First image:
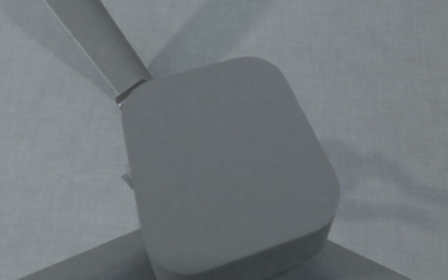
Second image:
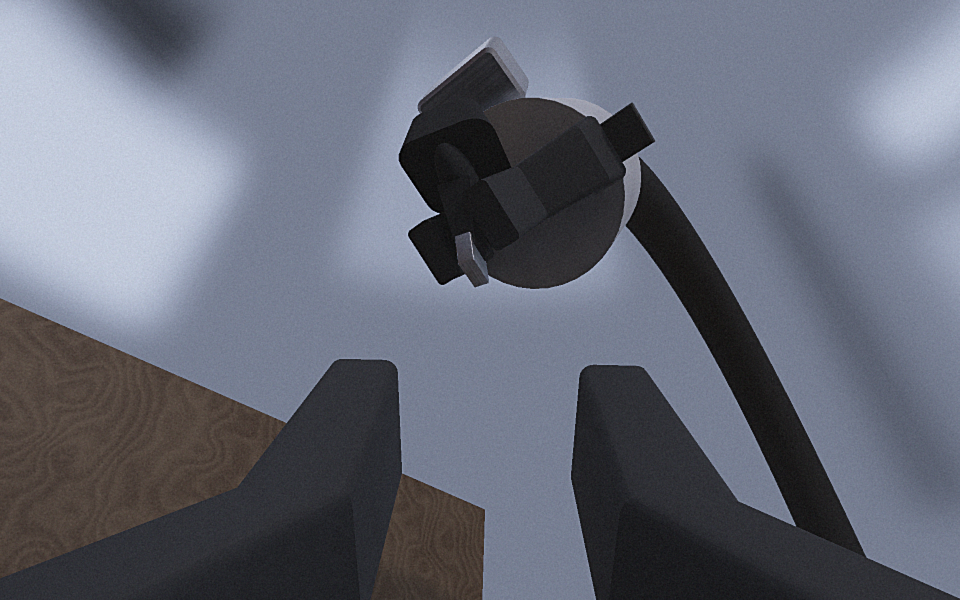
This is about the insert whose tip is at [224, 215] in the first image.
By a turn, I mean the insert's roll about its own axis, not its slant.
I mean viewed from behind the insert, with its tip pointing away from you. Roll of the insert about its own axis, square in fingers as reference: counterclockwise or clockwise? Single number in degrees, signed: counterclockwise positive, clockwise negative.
20
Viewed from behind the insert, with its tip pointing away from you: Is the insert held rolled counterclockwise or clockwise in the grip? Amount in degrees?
Counterclockwise, 20°
